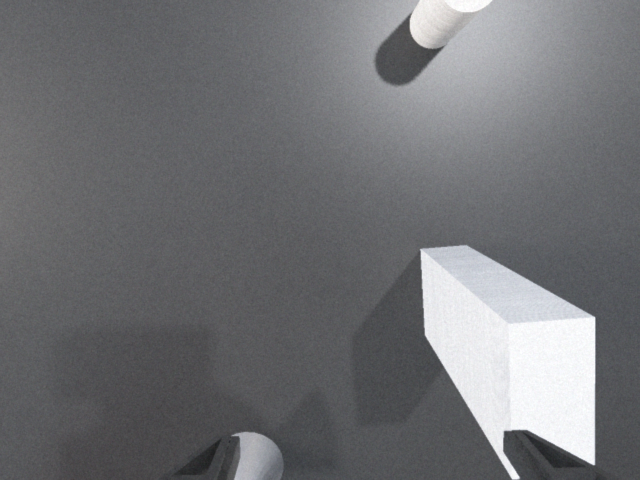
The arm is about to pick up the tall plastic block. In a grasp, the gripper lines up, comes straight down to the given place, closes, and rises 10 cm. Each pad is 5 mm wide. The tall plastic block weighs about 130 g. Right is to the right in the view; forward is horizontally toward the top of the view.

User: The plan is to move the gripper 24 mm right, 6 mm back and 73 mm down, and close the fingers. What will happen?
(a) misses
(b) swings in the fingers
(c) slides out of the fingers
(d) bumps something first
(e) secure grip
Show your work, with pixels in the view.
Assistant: Open fingertips: (333, 350) and (492, 347)
Their height above the table: 79 mm
Way in: a finger hits the tall plastic block at (551, 397).
Answer: d

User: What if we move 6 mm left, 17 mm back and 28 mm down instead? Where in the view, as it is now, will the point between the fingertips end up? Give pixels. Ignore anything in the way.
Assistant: (342, 440)

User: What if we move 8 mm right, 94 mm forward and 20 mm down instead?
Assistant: (401, 39)

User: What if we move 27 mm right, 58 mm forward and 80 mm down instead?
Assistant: (422, 181)

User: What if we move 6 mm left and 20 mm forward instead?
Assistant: (345, 362)
